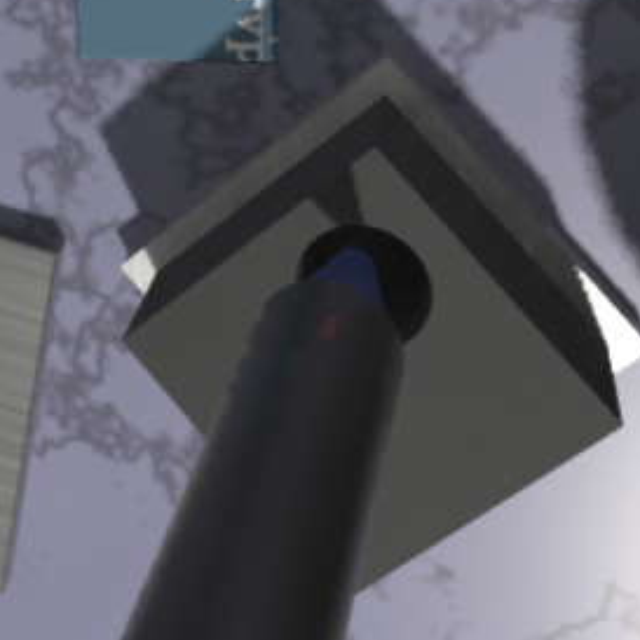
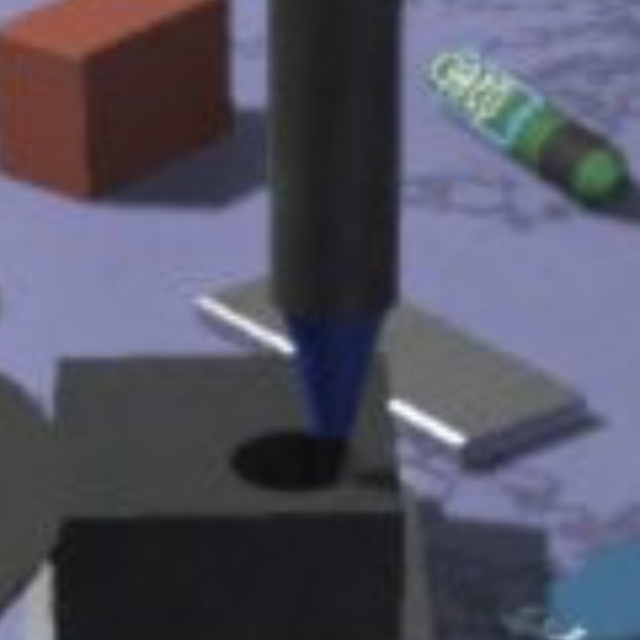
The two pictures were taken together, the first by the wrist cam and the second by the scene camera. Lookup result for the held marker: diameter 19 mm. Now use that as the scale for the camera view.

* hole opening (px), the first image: (362, 289)
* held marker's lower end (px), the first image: (362, 243)
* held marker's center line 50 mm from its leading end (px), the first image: (291, 463)
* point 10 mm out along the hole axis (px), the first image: (356, 323)
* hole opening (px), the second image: (296, 461)
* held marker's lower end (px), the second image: (333, 473)
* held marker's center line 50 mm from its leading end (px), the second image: (335, 147)
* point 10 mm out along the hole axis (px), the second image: (295, 400)
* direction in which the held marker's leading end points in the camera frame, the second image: [-0.01, 0.89, 0.45]
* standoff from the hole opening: 0.2 mm
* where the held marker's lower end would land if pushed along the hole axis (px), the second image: (333, 475)
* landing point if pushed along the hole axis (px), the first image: (362, 243)
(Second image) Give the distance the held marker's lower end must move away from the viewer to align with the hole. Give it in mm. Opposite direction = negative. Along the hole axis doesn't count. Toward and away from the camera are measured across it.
4.5
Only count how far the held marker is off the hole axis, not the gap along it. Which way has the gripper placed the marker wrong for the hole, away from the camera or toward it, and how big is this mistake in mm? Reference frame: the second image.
Toward the camera, 4.5 mm.
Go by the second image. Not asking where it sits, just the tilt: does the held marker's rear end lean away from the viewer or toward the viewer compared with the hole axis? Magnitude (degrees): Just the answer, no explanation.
away, 4.9°
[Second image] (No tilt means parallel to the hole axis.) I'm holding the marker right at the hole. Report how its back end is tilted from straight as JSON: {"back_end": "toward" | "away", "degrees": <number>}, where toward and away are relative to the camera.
{"back_end": "away", "degrees": 4.9}
